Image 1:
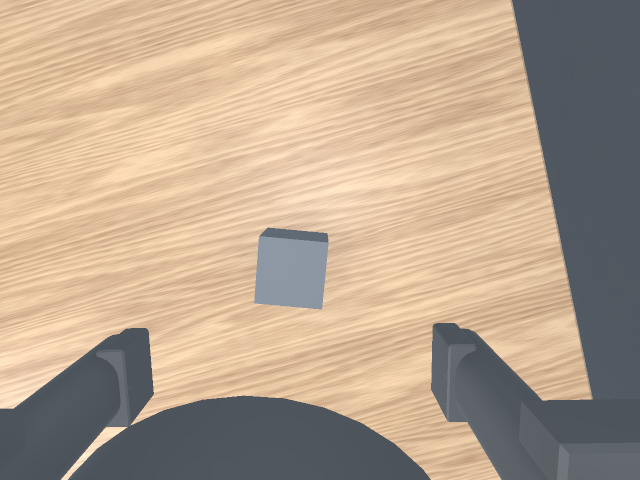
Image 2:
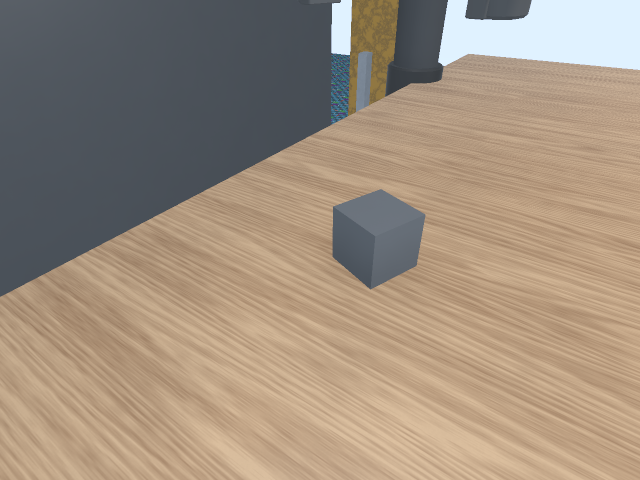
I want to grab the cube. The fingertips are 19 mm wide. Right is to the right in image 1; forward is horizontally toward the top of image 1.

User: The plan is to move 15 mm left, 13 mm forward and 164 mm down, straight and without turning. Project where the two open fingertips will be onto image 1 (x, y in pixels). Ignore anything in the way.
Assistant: (223, 240) and (348, 238)

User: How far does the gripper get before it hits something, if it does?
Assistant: About 136 mm

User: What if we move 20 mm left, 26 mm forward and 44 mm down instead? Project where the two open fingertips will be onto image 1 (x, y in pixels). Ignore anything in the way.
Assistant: (141, 252) and (355, 248)

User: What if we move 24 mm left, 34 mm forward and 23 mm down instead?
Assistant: (103, 243) and (349, 238)

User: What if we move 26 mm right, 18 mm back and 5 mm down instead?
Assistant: (242, 409) and (506, 404)

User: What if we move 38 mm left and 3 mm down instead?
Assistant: (34, 358) and (308, 353)

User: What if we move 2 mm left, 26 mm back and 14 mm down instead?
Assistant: (165, 414) and (410, 410)

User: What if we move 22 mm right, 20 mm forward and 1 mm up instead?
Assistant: (219, 301) and (508, 296)

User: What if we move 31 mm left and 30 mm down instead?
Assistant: (102, 326) and (328, 323)
